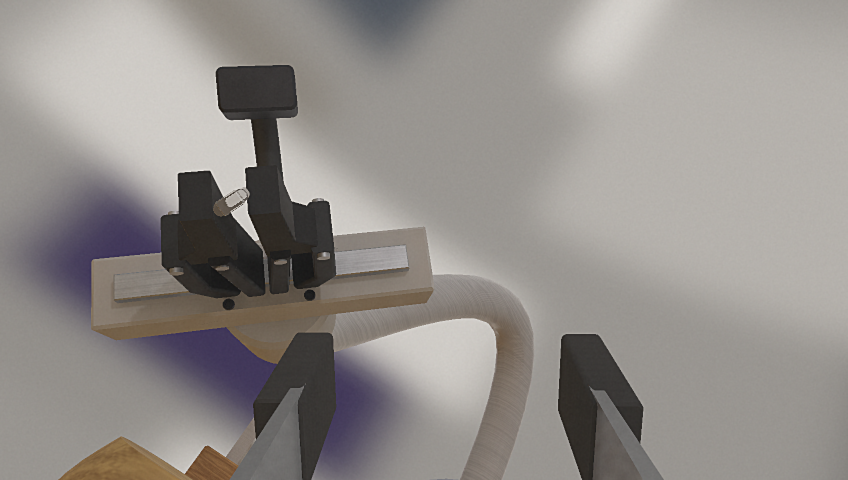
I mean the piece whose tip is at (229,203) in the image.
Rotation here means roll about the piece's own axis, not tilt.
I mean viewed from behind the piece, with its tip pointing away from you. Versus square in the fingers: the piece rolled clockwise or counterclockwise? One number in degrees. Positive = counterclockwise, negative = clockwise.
-29
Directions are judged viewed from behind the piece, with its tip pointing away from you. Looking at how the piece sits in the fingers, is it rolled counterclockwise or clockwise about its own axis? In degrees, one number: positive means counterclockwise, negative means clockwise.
-29
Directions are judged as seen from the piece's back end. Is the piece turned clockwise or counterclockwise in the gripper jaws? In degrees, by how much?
Clockwise, 29 deg
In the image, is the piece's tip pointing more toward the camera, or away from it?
Toward
